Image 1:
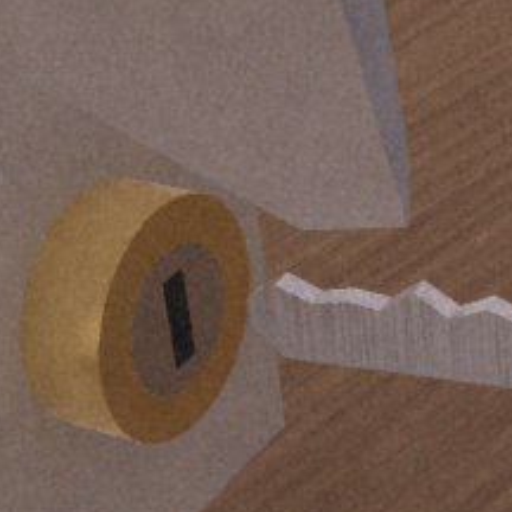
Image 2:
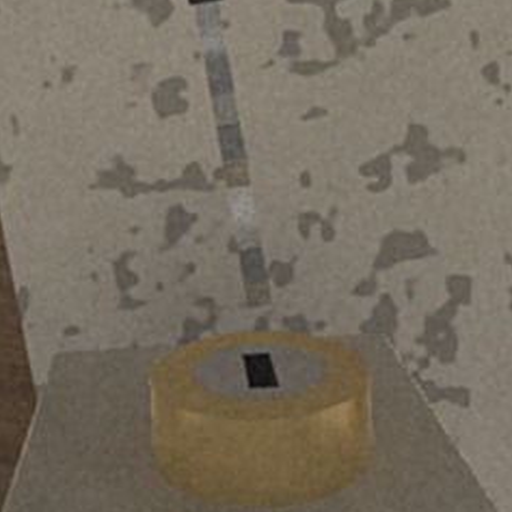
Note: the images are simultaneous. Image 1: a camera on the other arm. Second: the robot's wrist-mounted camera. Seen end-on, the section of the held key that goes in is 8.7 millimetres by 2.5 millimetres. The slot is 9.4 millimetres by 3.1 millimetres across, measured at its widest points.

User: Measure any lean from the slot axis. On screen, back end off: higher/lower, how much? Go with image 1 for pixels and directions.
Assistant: Higher, 5°
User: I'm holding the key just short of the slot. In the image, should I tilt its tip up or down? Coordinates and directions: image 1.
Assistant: Up
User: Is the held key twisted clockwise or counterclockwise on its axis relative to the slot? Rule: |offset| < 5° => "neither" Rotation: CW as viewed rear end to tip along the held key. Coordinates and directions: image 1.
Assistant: neither
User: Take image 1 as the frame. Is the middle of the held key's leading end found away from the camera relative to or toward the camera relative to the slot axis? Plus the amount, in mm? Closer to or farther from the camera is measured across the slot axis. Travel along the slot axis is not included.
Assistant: Toward, 1.9 mm
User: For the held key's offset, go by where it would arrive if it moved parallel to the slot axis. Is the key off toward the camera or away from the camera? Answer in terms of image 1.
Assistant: toward the camera
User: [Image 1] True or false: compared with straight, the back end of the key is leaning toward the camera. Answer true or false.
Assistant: false
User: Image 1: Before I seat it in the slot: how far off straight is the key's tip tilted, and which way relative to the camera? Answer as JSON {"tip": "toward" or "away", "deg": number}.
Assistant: {"tip": "toward", "deg": 6}
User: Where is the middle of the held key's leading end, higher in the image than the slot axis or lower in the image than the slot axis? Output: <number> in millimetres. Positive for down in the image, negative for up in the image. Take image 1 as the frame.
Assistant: -2.7
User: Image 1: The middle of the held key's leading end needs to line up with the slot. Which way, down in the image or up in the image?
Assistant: Down
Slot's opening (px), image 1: (178, 318)
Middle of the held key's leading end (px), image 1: (254, 305)
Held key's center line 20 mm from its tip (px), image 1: (464, 332)
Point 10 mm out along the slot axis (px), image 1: (271, 340)
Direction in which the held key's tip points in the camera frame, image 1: [-0.97, -0.12, 0.22]
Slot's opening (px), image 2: (259, 370)
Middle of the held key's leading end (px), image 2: (259, 302)
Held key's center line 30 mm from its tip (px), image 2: (209, 21)
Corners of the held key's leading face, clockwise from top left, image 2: (246, 300), (269, 296), (271, 304), (248, 308)
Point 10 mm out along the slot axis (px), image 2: (256, 278)
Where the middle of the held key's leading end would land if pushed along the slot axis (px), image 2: (261, 383)
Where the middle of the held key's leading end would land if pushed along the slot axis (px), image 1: (174, 287)
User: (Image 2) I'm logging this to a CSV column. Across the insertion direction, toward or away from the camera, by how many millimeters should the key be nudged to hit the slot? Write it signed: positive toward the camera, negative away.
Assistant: -3.4
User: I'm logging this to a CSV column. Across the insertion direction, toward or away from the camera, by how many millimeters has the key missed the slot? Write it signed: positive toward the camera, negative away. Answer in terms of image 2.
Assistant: 3.4
